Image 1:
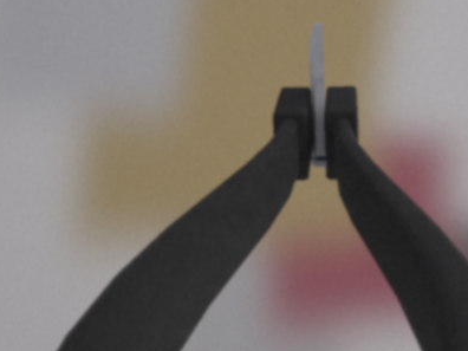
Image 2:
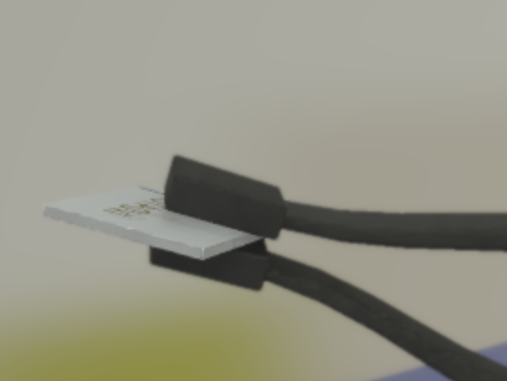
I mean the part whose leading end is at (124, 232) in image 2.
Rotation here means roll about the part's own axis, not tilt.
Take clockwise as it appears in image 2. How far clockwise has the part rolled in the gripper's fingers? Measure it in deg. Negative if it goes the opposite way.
-6

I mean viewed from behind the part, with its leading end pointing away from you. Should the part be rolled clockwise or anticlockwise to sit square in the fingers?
anticlockwise

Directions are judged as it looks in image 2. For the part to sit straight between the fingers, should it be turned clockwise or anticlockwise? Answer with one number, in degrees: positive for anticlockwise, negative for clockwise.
-6
